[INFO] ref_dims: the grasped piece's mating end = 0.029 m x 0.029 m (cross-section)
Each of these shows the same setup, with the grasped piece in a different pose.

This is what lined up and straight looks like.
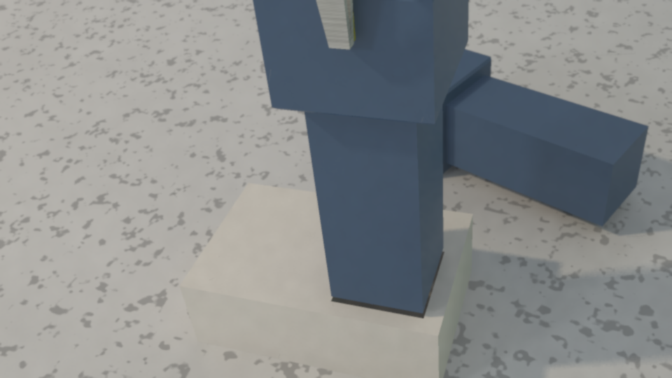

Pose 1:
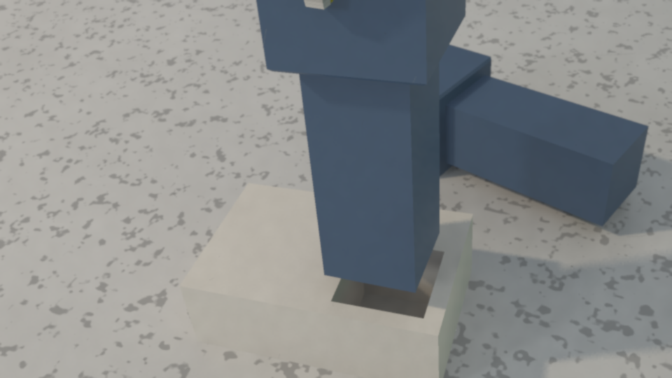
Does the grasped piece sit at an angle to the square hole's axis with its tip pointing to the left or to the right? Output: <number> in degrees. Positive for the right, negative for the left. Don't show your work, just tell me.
-0.7
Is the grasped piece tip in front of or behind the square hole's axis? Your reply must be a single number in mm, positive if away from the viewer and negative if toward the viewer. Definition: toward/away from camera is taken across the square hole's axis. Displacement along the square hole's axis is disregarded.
2.3
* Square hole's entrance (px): [389, 275]
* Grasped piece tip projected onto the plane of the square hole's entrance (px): [384, 271]
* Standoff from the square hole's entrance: 7.9 mm

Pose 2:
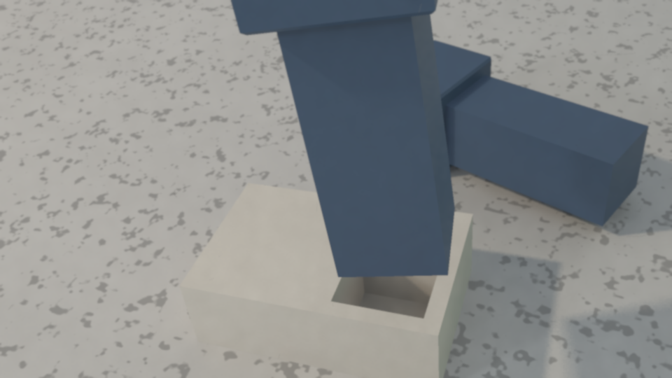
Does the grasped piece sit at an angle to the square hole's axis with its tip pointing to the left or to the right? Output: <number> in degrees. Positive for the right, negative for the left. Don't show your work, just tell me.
5.6
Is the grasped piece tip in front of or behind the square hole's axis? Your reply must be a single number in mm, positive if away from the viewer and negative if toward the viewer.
-16.9
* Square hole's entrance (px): [389, 275]
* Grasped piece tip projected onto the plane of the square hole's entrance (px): [403, 315]
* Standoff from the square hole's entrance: 30.4 mm

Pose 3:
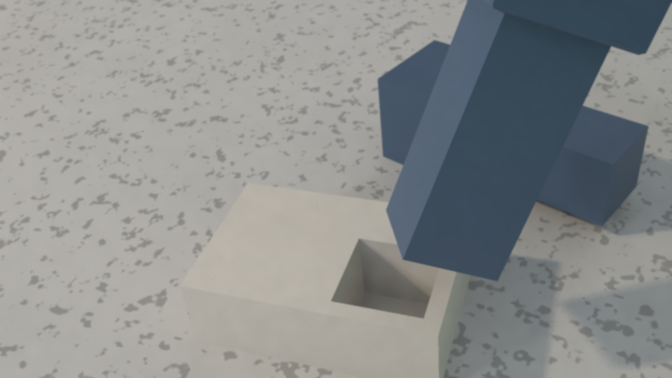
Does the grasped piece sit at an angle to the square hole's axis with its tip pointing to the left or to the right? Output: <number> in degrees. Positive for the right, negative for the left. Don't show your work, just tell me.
-22.4
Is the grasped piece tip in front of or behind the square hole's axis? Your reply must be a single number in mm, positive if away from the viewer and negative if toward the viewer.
-5.4
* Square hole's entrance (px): [389, 275]
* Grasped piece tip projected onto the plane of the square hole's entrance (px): [439, 286]
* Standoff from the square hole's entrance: 18.2 mm

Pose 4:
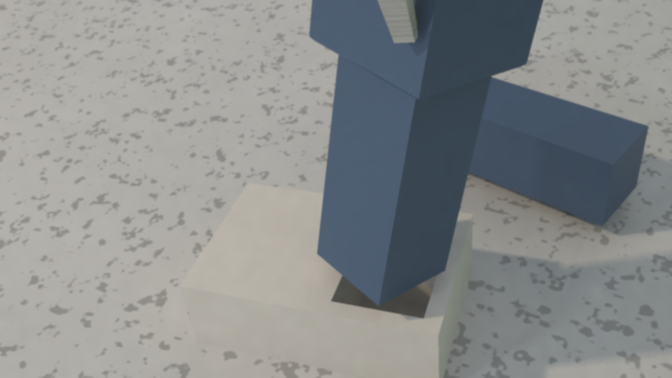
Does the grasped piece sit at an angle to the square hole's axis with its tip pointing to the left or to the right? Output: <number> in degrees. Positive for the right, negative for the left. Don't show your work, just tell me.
-11.2
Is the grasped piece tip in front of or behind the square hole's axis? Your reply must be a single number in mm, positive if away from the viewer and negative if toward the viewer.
1.2
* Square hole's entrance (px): [389, 275]
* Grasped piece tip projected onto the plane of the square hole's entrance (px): [381, 273]
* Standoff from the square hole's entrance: 5.2 mm
